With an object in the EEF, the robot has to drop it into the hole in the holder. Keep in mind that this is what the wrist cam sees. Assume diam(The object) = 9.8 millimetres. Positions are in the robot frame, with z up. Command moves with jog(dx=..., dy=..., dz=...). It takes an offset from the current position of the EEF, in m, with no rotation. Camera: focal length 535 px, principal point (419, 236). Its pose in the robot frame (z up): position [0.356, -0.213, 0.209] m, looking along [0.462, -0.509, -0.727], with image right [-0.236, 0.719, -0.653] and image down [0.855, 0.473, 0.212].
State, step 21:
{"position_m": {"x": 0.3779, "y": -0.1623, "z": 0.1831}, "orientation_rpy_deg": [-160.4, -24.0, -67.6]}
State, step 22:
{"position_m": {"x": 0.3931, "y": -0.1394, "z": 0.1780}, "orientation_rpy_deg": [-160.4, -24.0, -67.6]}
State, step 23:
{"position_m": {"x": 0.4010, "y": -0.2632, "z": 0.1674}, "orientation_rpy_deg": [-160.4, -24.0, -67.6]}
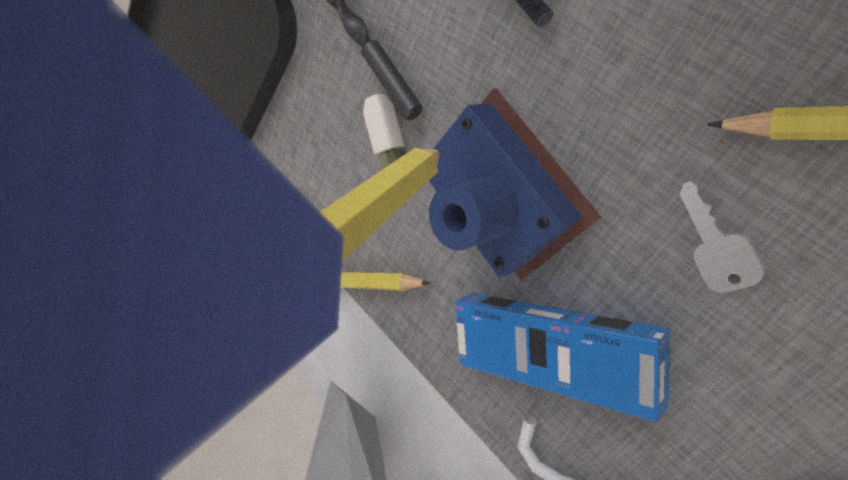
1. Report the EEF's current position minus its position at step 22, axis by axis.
{"x": 0.0079, "y": -0.1238, "z": -0.0106}
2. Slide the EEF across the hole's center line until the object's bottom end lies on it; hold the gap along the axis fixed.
jog(dx=0.0370, dy=-0.0119, dz=0.0000)
